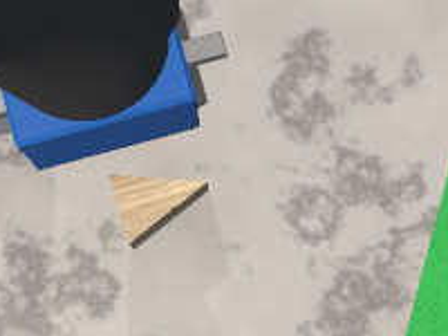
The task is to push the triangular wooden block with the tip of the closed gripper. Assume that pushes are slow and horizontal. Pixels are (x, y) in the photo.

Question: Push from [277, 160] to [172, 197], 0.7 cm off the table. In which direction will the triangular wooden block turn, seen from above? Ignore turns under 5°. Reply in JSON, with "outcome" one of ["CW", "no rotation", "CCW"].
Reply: {"outcome": "no rotation"}

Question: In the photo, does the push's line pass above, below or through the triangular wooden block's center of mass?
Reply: Through it
